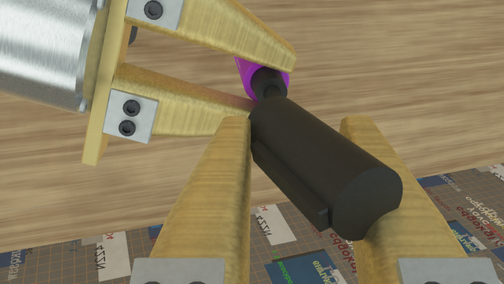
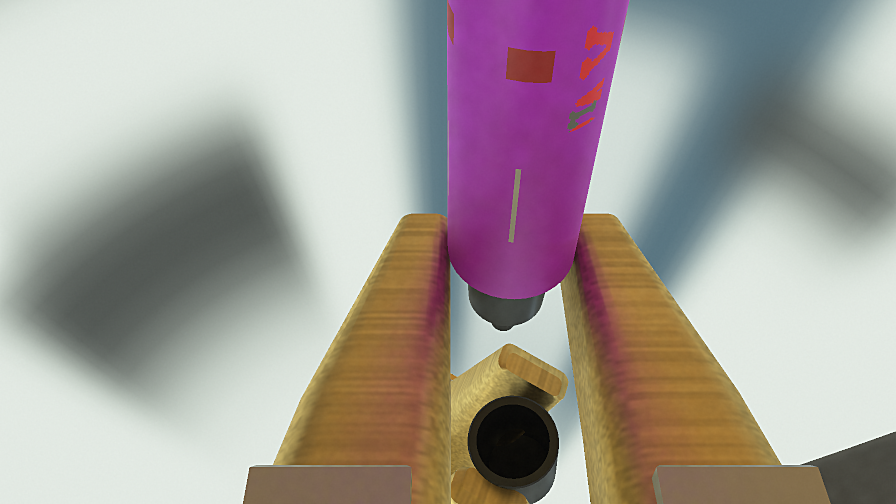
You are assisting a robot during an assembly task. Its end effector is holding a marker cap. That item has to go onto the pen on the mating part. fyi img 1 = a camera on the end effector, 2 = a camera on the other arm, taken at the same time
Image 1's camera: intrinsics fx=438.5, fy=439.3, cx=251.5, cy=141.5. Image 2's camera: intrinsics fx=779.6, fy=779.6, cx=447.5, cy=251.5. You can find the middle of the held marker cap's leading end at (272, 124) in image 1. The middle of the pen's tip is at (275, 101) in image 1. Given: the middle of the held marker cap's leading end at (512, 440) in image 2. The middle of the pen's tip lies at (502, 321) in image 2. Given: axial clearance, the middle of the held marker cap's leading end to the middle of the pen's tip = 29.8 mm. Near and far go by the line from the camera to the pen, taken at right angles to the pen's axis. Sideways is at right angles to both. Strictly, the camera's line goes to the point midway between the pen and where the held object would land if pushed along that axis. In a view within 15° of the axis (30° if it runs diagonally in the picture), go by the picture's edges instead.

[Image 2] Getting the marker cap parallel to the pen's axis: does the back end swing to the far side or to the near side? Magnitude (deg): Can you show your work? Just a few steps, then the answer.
Leading end at (512, 440)
30 mm back along its center line: (517, 461)
If it were straight, that would be at (503, 497)
The difference has a component of 35.6 px to the far side
At about 4.37 px/mm, that's 35.6 / 4.37 = 8.1 mm
Its back end leans asin(8.1 / 30) = 16° that way, so its leading end points to the near side
So: near side, 16 deg
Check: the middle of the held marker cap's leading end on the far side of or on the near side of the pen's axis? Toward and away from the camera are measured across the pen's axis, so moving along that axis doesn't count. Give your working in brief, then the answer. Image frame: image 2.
Image 2: leading end at (512, 440), pen at (502, 321)
Image 1: leading end at (272, 124), pen at (275, 101)
Let g be the gap along the axis, d the offset away from image 2's camera, and s the offset to the right in image 2
s ≈ 4.5 mm
In image 2 it looks 22.2 mm out along the axis: 0.53 g - 0.85 d + 0.03 s = 22.2
In image 1 it looks 5.6 mm out along the axis: 0.42 g + 0.5 d - 0.75 s = 5.6
Solving: g = 30.0 mm, d = -7.3 mm
So: near side
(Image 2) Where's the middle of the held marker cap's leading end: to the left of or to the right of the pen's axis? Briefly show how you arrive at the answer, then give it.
Leading end at (512, 440), pen at (502, 321)
Gap along the axis ≈ 29.8 mm
Pushed straight on, it lands at (525, 363)
Its miss has a component of 27.8 px right
Scale that way ≈ 6.25 px/mm
Offset = 27.8 / 6.25 = 4.4 mm
So: right
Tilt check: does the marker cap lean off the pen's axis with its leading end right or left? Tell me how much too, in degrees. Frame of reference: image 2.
left, 4 deg
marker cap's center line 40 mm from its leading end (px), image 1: (358, 196)
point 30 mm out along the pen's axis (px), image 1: (294, 141)
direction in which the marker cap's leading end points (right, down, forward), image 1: [-0.41, -0.40, 0.82]
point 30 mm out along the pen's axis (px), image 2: (494, 403)
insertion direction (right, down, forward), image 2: [0.00, -0.60, -0.80]
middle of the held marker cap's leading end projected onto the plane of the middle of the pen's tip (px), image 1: (257, 87)
